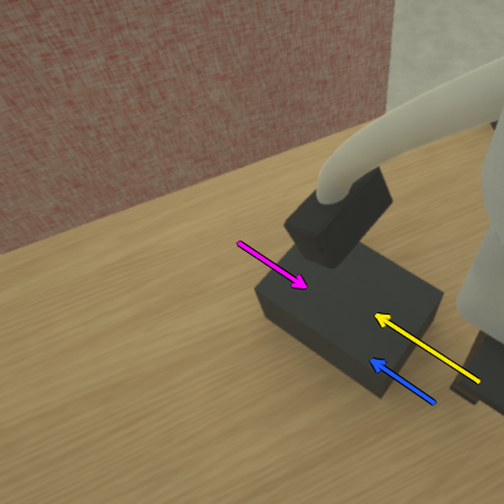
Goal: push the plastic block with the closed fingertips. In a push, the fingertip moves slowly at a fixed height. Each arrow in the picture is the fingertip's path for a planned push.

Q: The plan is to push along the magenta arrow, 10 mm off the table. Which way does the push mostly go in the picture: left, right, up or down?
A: right

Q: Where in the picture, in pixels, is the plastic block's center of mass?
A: [349, 305]

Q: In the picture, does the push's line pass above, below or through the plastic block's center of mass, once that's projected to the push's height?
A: Through it

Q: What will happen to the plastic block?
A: It slides along with almost no turn.
